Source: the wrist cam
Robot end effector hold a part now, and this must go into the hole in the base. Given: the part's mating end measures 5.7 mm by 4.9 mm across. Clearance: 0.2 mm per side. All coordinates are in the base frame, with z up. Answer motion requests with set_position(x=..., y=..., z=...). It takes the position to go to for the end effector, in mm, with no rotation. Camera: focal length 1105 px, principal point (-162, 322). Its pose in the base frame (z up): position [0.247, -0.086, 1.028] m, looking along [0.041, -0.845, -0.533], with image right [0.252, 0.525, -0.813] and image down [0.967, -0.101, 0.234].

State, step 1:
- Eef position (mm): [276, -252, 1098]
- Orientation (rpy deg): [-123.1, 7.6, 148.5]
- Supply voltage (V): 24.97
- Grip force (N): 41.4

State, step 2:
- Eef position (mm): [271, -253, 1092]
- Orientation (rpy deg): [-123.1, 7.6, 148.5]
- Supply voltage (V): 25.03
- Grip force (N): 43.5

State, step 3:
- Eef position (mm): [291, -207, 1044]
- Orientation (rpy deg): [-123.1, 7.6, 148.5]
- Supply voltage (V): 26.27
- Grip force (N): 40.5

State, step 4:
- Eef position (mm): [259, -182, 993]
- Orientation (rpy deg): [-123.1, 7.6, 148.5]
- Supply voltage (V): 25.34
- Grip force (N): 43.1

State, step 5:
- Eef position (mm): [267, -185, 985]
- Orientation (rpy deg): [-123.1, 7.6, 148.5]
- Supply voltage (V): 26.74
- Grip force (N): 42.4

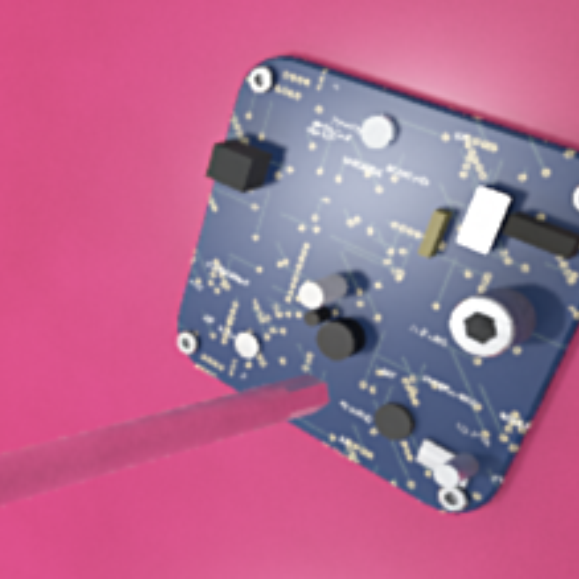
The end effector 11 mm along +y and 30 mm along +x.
set_position(x=297, y=-174, z=985)
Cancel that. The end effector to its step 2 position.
set_position(x=271, y=-253, z=1092)
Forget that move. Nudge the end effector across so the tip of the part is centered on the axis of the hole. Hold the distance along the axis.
set_position(x=268, y=-183, z=985)
